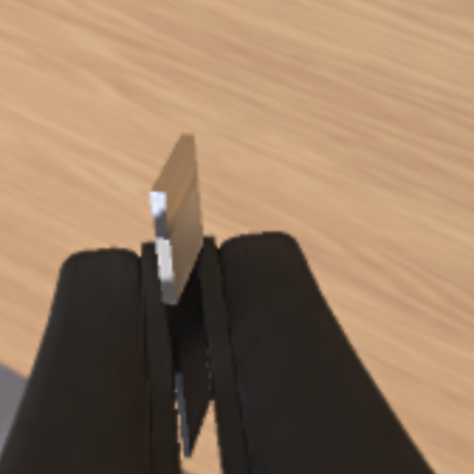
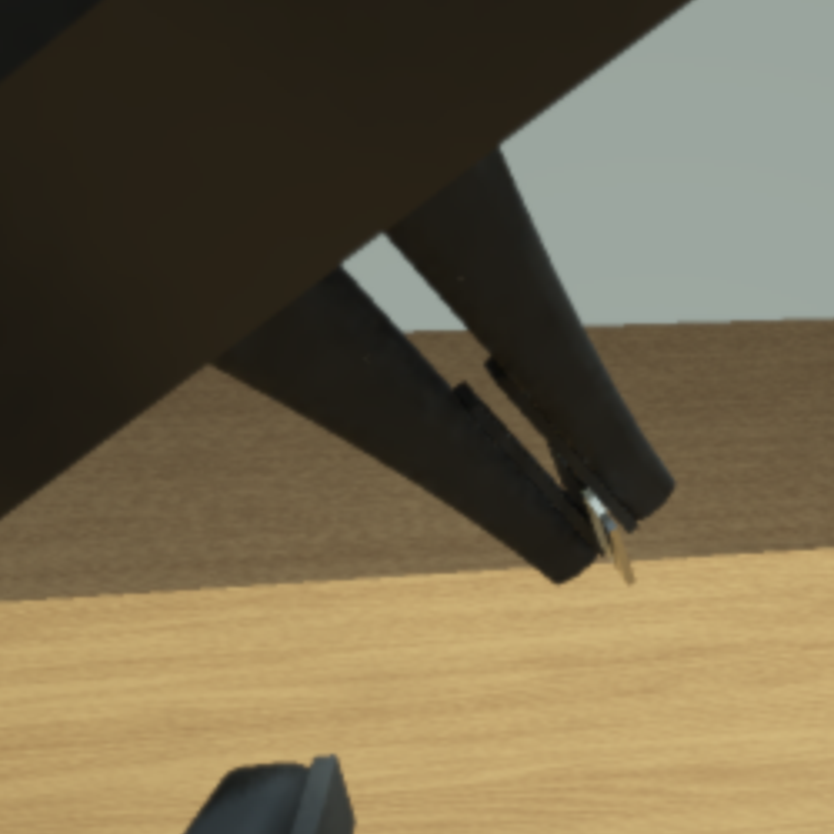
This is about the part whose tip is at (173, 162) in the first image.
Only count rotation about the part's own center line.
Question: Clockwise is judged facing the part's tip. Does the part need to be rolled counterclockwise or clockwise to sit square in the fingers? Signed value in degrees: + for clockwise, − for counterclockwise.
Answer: -19
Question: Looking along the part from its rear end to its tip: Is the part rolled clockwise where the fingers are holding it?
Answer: no
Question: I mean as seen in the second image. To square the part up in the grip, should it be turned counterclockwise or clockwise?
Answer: counterclockwise
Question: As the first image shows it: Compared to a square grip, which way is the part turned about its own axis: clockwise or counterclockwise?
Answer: clockwise
